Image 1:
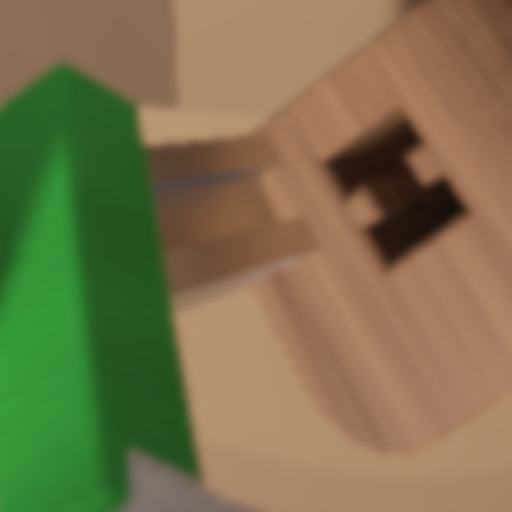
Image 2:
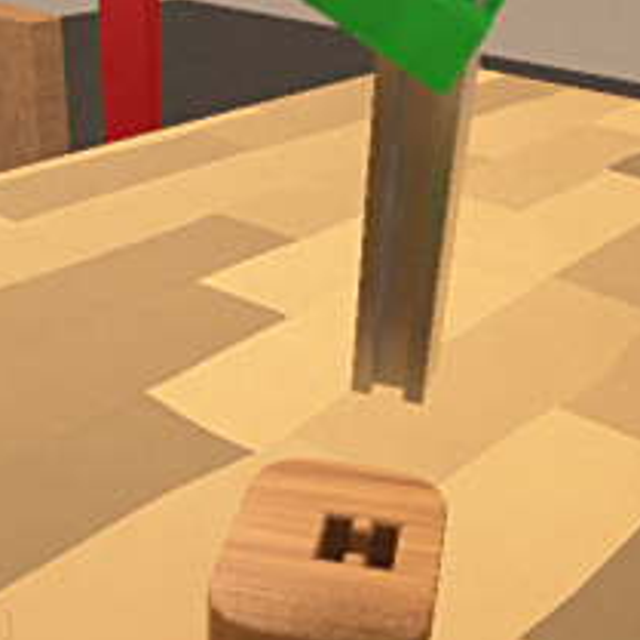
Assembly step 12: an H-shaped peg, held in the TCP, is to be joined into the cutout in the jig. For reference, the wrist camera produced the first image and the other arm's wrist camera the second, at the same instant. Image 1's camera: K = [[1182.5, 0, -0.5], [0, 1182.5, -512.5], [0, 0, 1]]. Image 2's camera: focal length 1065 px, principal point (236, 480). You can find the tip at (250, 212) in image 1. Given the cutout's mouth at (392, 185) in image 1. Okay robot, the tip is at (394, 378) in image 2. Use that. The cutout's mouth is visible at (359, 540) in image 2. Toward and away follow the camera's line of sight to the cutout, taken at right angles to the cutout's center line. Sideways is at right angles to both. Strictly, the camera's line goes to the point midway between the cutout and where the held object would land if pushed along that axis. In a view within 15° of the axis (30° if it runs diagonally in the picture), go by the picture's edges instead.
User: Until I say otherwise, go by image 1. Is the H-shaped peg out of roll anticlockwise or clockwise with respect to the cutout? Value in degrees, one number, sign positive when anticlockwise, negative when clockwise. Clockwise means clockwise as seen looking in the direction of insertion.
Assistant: -7

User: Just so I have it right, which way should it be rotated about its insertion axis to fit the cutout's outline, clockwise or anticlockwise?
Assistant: Anticlockwise

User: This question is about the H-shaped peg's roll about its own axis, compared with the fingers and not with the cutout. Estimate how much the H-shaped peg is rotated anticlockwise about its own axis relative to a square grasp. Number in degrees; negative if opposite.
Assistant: -3

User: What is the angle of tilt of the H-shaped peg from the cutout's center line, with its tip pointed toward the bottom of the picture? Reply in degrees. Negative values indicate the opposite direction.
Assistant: 1

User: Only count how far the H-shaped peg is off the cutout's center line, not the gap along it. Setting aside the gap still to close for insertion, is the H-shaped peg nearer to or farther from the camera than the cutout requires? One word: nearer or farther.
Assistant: farther

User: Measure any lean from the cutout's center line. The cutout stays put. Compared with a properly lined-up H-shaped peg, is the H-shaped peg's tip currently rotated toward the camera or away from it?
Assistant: The tip is rotated 6° away from the camera.

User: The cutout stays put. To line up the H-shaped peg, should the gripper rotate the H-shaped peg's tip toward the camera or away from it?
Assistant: Rotate the tip 6° toward the camera.
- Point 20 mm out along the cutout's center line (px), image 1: (319, 209)
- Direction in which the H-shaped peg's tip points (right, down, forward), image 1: [0.54, 0.38, 0.75]
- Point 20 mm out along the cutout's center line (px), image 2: (370, 430)
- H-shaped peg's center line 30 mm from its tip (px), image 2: (415, 180)
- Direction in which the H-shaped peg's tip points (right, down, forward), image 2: [0.00, 0.78, 0.63]
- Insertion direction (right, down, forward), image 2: [-0.02, 0.84, 0.55]
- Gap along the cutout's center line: 27 mm
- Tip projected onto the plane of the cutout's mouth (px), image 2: (377, 531)
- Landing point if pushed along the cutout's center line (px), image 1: (358, 178)

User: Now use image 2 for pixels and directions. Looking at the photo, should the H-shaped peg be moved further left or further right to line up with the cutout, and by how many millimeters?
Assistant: Further left, 3 mm

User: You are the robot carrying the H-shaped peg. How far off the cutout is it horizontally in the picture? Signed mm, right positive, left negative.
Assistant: +3 mm
